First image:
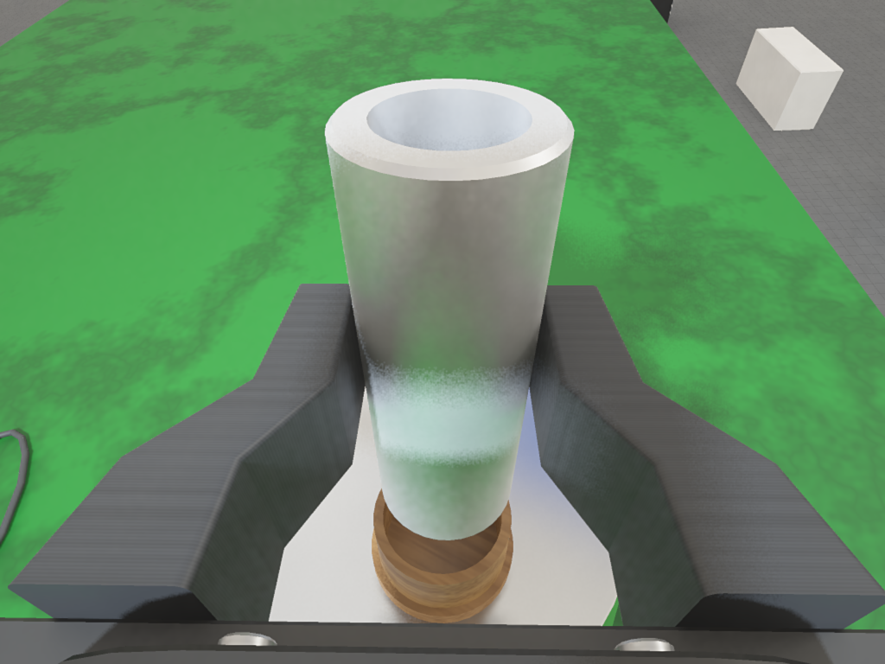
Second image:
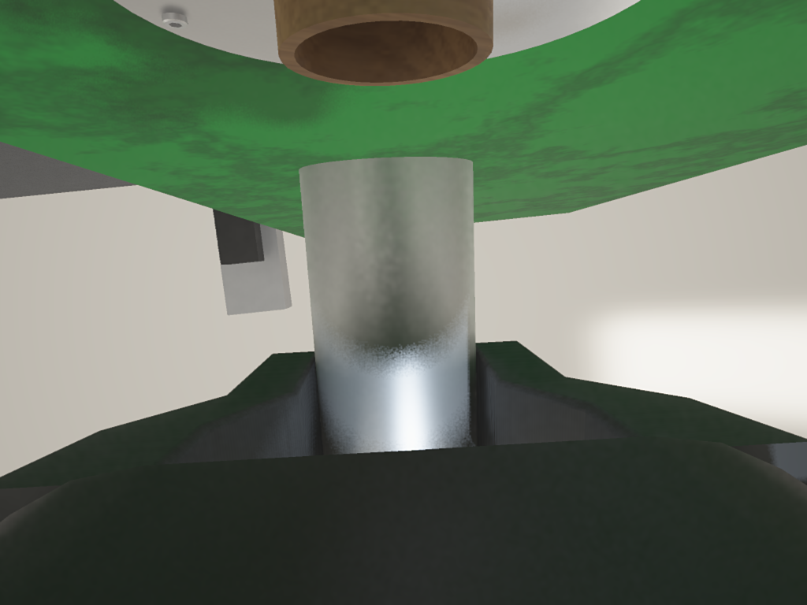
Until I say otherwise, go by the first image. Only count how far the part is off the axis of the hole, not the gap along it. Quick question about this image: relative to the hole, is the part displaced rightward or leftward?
It's displaced rightward.
